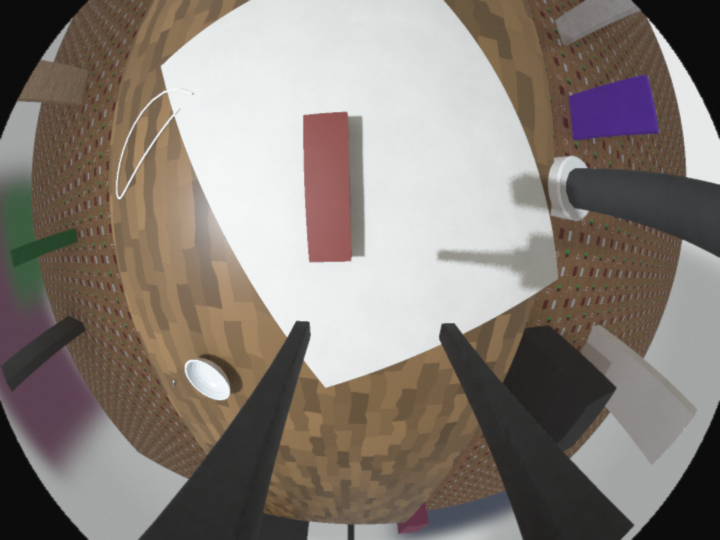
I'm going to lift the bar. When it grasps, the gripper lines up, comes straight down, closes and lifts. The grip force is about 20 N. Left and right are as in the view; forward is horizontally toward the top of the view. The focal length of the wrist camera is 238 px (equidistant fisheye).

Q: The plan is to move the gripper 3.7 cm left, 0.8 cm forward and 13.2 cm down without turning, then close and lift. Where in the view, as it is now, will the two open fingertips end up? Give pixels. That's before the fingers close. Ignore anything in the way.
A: (298, 249) and (361, 250)

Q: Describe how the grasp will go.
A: The fingers miss it, and close on air.
